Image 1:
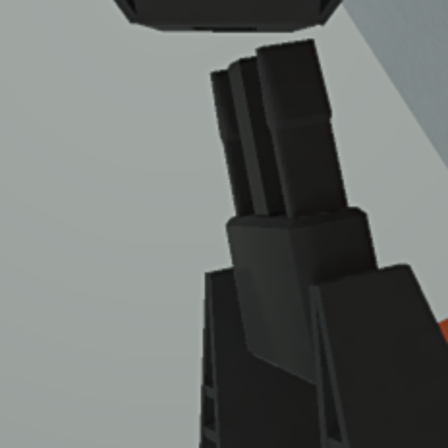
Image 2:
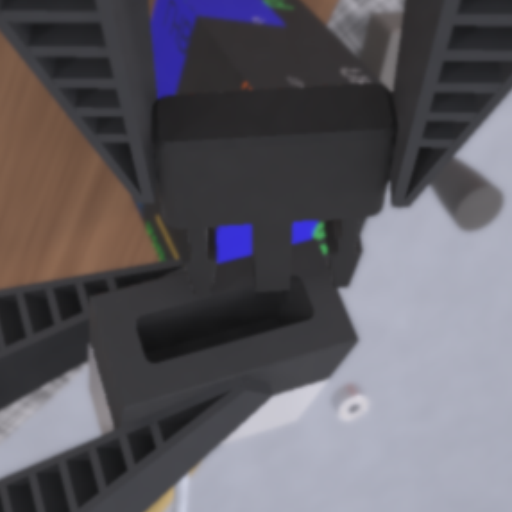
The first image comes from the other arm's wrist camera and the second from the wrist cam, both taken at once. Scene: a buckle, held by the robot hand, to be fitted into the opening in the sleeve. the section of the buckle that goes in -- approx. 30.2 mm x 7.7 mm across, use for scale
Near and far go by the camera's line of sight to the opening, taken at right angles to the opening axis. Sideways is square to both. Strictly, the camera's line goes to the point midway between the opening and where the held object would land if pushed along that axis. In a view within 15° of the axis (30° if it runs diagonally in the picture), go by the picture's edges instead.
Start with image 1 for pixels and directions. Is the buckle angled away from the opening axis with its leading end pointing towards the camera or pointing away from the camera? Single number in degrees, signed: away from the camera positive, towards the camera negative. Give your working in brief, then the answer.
If it were straight, the buckle would be seen about 90° from end-on
It's seen about 85° from end-on
Its back end leans 90 - 85 = 5° towards the camera, so its leading end points away from the camera
So: 5
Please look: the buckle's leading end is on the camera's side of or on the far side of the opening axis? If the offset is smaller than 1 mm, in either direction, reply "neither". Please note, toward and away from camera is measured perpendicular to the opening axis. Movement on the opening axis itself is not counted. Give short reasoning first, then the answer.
Image 1: leading end at (257,57), opening at (226,29)
Image 2: leading end at (270,273), opening at (226,317)
Let g be the gap along the axis, d the offset away from image 1's camera, and s the offset to the right in image 1
s ≈ 4.3 mm
In image 1 it looks 4.0 mm out along the axis: 1.0 g + 0.02 d = 4.0
In image 2 it looks 4.5 mm across the axis (right is positive): 0.77 d - 0.64 s = 4.5
Solving: g = 3.8 mm, d = 9.4 mm
So: Far side
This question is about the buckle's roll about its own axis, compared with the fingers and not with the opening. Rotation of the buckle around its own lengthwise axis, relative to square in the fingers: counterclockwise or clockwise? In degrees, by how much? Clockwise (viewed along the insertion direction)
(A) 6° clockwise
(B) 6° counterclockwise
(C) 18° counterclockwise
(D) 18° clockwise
B
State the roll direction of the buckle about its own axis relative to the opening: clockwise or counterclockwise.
Clockwise
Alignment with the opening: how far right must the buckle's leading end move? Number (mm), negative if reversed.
-4.3
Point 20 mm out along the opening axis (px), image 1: (226,178)
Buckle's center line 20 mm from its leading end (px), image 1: (284,196)
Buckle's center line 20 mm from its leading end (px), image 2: (271,206)
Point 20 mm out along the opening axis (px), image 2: (243,272)
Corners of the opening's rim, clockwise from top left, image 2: (132,317), (299,273), (317,317), (147,366)
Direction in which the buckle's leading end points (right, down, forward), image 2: [0.04, 0.60, 0.80]
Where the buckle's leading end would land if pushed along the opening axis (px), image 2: (266,281)
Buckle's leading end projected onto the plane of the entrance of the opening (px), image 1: (257,31)
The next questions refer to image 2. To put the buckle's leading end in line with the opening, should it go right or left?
Left
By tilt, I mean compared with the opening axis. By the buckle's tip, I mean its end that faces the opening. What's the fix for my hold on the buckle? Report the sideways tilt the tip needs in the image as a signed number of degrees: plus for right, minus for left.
-12°
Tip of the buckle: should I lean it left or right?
Left.
